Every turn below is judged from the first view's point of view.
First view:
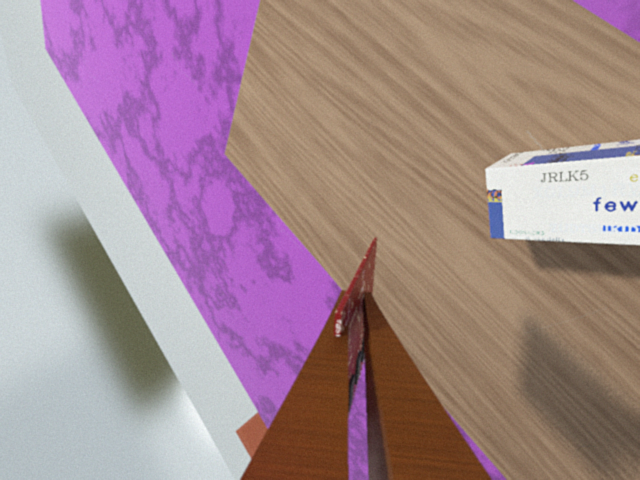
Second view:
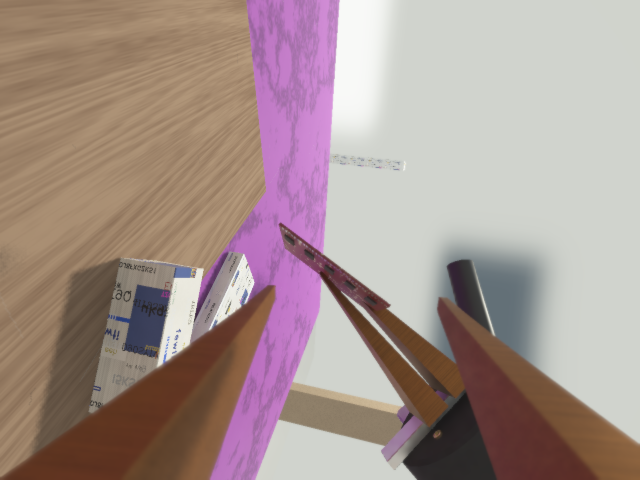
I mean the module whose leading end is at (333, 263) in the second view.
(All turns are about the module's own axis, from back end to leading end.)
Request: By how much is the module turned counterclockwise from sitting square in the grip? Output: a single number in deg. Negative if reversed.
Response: -11
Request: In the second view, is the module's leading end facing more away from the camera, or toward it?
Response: Toward
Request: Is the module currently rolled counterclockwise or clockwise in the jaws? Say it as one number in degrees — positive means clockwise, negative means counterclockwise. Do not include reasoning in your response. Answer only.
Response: 11
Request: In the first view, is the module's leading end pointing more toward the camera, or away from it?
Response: Away
